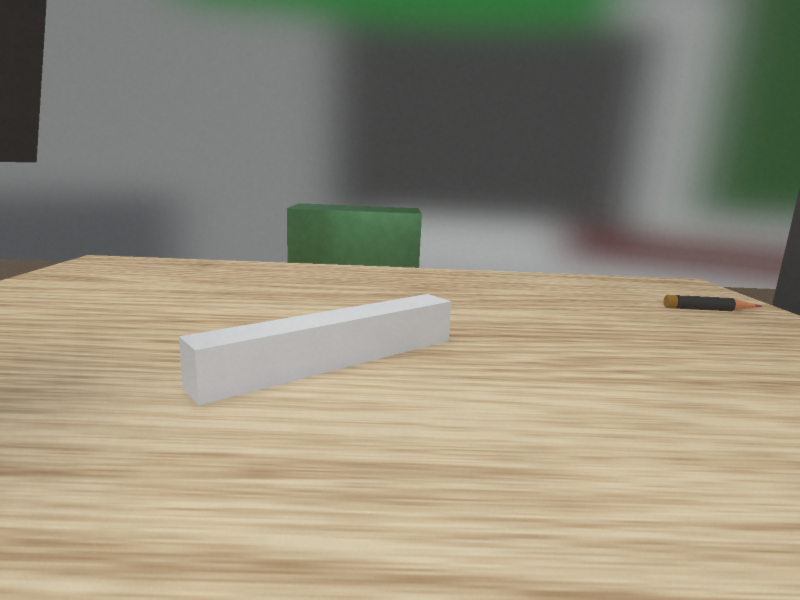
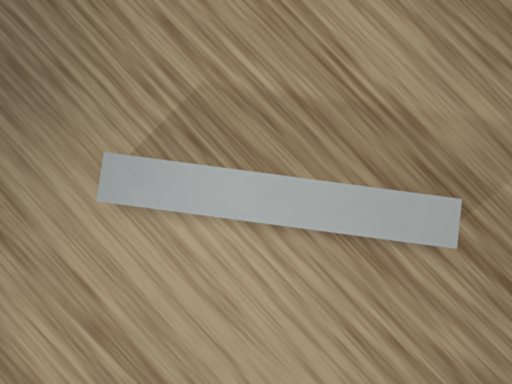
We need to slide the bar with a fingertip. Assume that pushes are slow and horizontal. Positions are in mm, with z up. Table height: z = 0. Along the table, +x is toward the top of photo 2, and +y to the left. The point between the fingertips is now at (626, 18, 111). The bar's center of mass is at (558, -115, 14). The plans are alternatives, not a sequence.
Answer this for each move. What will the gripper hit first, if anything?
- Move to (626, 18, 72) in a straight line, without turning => Nothing
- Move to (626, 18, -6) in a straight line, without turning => The table
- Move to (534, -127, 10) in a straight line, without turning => The bar
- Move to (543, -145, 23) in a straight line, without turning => The bar
